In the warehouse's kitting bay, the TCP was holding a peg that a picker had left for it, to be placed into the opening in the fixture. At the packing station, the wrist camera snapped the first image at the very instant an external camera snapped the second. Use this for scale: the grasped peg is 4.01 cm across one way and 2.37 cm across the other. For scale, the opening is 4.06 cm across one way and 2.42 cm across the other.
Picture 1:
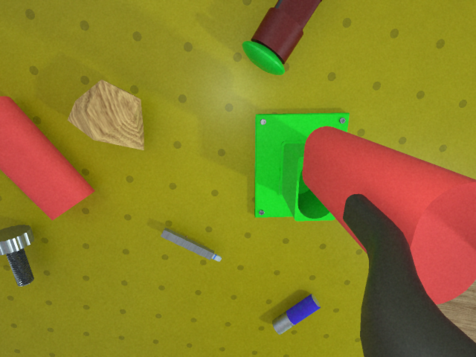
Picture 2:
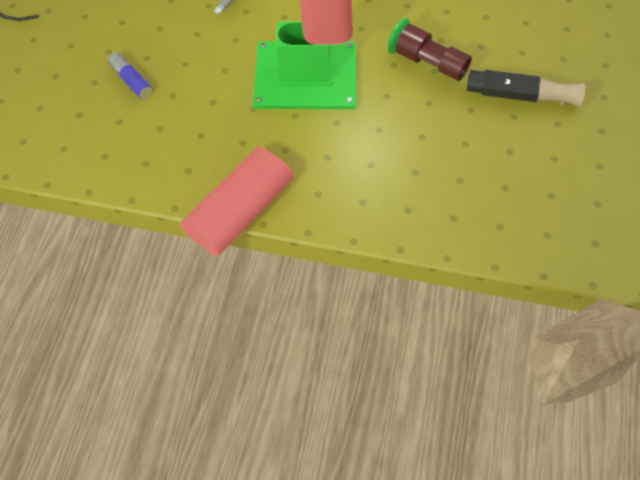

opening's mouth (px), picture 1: [317, 190]
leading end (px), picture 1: [322, 159]
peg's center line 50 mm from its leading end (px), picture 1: [370, 193]
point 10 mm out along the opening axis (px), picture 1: [323, 196]
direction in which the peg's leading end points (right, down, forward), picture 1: [-0.08, -0.35, 0.93]
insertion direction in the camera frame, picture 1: [-0.02, -0.31, 0.95]
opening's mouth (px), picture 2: [303, 33]
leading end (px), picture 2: [328, 32]
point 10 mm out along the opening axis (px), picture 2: [302, 24]
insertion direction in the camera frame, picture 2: [0.02, 0.49, 0.87]
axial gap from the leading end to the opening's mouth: 1.8 mm
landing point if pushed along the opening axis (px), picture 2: [328, 34]
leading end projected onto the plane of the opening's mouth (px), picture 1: [321, 158]

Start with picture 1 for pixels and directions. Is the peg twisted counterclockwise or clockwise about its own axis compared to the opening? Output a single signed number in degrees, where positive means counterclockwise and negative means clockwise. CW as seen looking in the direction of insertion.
0

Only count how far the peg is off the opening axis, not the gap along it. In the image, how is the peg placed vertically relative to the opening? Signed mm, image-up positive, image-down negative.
+20.4 mm

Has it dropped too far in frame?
No

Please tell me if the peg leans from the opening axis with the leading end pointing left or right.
left

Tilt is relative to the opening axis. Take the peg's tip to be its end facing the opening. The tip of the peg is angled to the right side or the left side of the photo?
It is angled to the left side.

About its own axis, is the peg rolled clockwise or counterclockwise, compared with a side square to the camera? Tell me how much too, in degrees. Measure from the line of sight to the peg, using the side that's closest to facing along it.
counterclockwise, 35 degrees

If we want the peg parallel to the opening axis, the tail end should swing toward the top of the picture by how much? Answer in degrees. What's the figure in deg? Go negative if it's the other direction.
2

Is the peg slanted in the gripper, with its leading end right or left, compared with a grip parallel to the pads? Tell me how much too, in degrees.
left, 3 degrees

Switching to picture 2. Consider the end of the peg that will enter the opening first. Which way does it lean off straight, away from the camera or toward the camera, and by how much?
Away from the camera, 3°
